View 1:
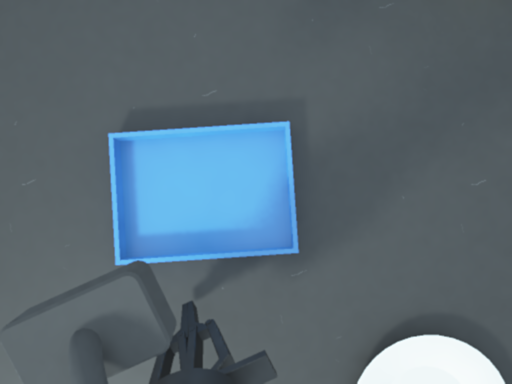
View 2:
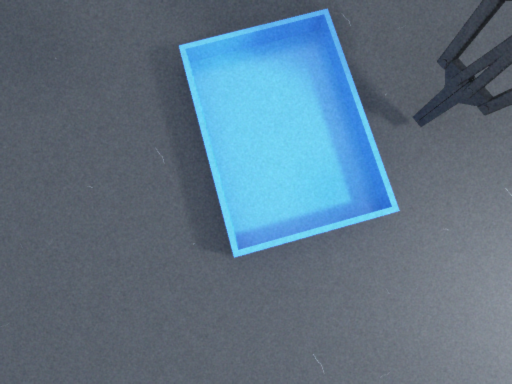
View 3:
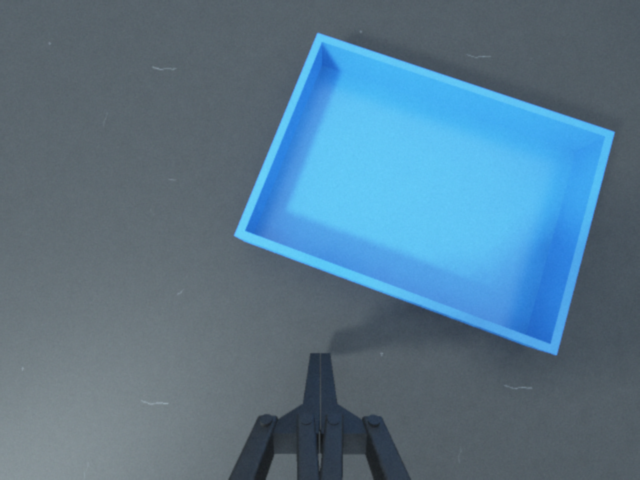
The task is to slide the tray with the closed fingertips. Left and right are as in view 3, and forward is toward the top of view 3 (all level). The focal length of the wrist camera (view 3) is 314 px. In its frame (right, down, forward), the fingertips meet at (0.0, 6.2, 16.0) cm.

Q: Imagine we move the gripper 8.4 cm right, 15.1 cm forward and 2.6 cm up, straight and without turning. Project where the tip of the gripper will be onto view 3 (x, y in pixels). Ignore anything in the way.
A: (489, 55)

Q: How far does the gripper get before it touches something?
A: About 4.0 cm

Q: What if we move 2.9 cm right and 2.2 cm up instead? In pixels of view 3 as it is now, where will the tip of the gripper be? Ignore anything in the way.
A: (386, 373)
